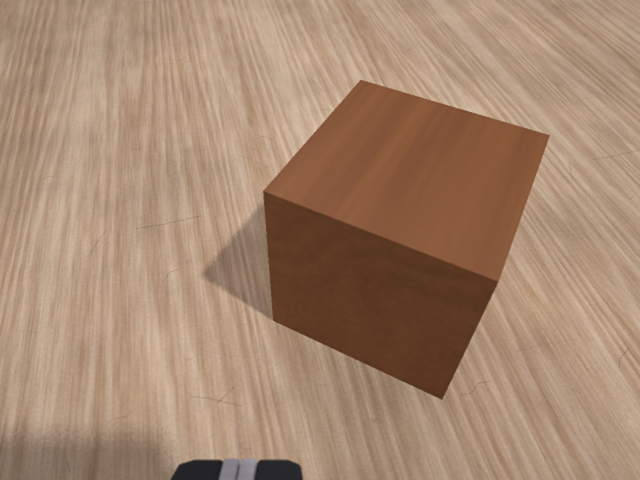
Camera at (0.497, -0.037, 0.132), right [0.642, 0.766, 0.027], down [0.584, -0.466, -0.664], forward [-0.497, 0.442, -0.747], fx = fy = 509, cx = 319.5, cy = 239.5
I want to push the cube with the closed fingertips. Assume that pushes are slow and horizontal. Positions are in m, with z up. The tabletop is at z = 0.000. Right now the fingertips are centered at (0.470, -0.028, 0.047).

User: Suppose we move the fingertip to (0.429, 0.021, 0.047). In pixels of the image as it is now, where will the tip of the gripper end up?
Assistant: (312, 198)

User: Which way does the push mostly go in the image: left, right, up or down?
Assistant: up

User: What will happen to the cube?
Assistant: It slides, and turns clockwise by about 15° (seen from above).

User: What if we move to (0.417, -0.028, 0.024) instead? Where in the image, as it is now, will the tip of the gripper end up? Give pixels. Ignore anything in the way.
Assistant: (127, 326)

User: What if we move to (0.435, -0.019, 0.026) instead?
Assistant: (196, 353)

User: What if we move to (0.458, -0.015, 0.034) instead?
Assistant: (265, 404)

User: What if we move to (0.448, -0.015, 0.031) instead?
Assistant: (238, 374)
